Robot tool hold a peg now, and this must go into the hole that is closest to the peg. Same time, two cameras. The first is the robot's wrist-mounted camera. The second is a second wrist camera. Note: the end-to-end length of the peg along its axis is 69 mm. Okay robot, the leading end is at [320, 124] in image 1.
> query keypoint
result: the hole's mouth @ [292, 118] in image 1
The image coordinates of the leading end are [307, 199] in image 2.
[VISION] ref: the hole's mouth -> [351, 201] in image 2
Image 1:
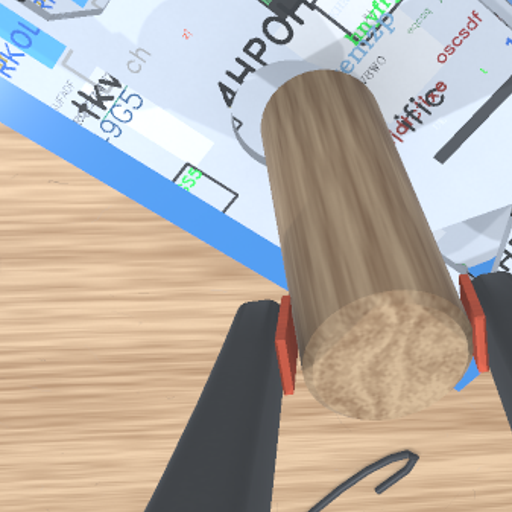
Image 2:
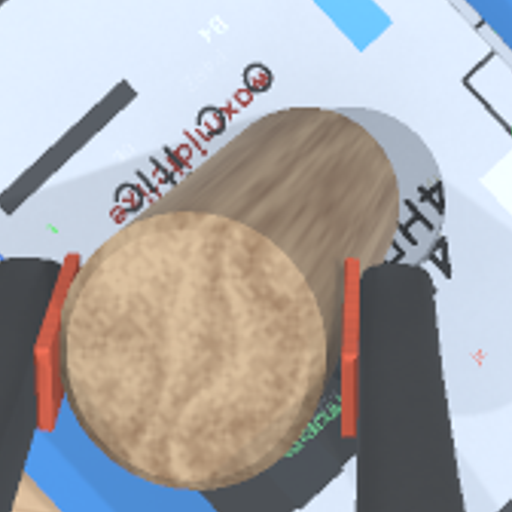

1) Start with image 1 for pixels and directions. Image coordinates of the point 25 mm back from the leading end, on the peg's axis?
[340, 191]
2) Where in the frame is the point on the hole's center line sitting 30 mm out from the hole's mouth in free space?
[296, 196]
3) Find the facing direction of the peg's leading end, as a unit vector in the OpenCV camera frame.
[-0.17, -0.62, 0.76]
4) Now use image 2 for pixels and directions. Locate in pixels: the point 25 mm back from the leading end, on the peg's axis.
[274, 242]
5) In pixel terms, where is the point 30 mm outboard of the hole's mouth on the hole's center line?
[341, 262]
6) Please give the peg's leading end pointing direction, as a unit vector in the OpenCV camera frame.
[0.12, 0.02, 0.99]
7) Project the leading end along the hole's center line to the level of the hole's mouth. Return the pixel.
[308, 195]
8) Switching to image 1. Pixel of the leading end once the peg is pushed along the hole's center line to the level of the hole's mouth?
[319, 117]
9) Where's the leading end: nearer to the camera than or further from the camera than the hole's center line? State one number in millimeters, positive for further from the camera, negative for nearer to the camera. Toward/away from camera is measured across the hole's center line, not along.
0
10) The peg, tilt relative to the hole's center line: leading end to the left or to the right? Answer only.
left
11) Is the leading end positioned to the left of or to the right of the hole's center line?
right
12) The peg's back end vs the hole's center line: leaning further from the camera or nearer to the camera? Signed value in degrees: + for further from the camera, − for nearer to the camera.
+1.3
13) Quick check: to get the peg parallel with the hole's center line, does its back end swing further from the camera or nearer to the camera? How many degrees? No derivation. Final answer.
1.3° nearer
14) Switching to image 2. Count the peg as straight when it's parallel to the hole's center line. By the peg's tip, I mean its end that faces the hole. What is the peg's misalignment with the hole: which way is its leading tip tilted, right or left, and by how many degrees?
Right, 4.9 degrees
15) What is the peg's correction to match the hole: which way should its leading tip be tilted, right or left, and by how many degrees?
Left, 4.9 degrees
